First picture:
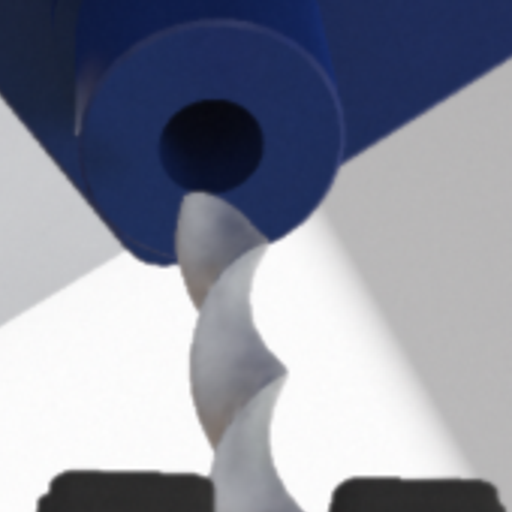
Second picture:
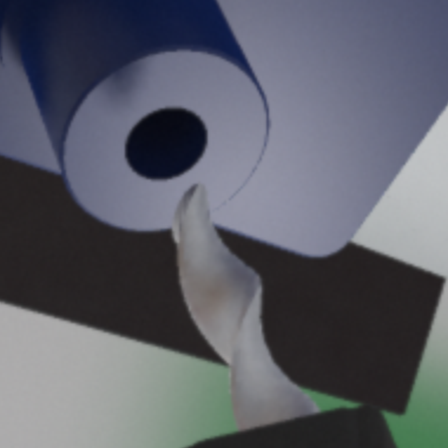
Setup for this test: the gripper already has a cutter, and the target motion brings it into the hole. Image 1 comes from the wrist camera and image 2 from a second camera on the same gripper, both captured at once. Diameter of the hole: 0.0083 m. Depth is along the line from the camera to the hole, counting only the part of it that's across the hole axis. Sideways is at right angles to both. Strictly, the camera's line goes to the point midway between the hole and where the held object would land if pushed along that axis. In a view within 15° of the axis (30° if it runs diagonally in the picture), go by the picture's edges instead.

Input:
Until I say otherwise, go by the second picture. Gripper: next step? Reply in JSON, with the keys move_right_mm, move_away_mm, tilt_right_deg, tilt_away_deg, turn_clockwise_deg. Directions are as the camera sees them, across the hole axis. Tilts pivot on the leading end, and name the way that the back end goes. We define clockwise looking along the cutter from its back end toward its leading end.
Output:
{"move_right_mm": 0.5, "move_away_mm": 0.0, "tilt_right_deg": 0, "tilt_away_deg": 0, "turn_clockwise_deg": 0}
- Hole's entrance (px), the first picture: [211, 147]
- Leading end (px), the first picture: [219, 221]
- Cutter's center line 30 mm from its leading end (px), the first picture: [248, 450]
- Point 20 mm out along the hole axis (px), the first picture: [228, 277]
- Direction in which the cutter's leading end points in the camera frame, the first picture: [0.01, -0.63, 0.77]
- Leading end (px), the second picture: [190, 213]
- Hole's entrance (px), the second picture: [166, 144]
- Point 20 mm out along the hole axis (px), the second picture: [221, 272]
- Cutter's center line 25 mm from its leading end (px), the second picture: [266, 392]
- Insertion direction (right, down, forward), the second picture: [-0.23, -0.73, 0.64]
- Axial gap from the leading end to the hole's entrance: 10.8 mm
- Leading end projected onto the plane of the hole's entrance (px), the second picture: [161, 146]
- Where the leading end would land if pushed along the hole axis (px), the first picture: [211, 153]
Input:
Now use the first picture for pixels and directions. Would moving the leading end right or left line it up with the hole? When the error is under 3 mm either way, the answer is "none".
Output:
none
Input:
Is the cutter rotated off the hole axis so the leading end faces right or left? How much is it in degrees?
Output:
0°
